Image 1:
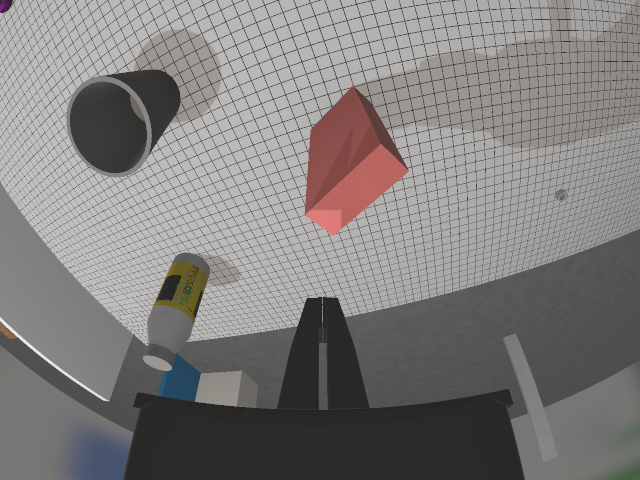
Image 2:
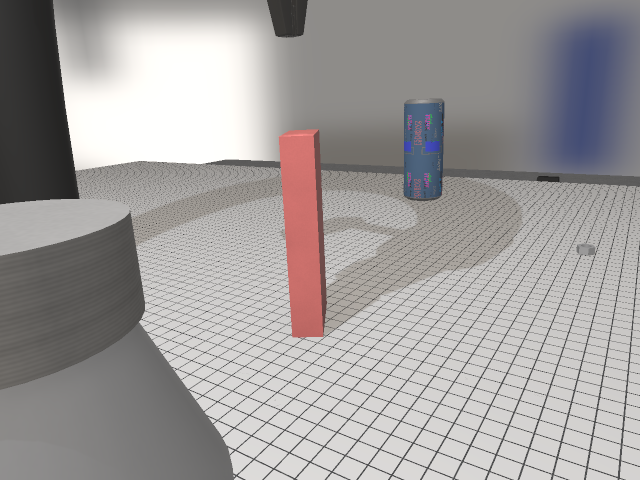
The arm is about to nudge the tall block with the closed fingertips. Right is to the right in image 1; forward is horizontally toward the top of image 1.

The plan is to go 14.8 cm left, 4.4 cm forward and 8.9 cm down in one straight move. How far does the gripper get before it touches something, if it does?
All the way
